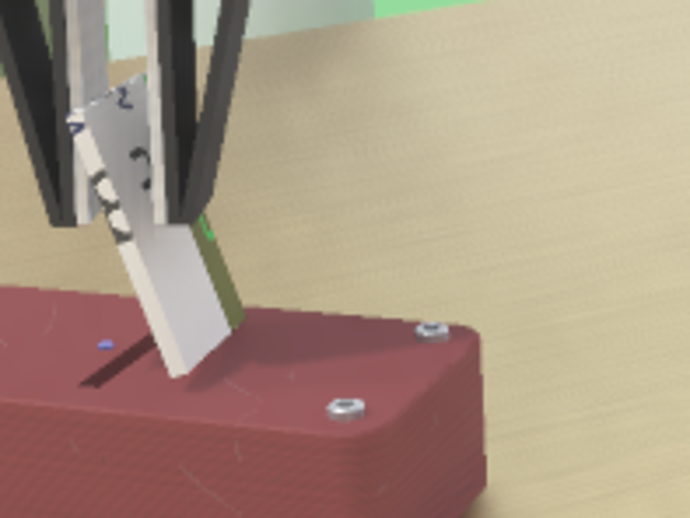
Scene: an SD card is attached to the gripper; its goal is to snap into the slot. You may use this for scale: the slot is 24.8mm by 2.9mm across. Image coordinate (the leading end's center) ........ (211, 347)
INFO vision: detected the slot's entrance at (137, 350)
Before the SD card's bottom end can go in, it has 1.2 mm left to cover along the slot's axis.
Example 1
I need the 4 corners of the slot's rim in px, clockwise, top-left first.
(76, 385), (173, 315), (195, 317), (98, 388)
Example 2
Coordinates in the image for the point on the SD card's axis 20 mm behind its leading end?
(147, 189)
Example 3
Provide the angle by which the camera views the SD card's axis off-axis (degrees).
81
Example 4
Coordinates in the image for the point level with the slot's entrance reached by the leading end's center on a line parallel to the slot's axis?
(211, 357)
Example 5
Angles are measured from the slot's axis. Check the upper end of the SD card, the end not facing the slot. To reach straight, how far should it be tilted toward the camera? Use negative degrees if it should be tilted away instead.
10°
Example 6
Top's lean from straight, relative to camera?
10° away from the camera.
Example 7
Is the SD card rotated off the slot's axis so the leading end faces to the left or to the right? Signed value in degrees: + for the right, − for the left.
17
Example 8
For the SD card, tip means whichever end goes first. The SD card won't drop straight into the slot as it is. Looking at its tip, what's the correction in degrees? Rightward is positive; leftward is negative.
-17°
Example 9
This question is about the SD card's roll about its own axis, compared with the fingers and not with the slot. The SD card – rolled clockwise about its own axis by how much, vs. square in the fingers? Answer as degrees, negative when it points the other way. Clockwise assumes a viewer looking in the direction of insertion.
10
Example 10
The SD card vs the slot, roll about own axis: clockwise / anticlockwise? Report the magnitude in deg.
10 degrees anticlockwise
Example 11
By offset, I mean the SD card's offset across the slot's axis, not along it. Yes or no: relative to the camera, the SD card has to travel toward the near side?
No
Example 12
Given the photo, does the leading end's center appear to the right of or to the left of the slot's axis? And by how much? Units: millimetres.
8.6 mm right
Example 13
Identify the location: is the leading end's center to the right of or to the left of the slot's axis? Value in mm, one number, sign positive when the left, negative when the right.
-8.6
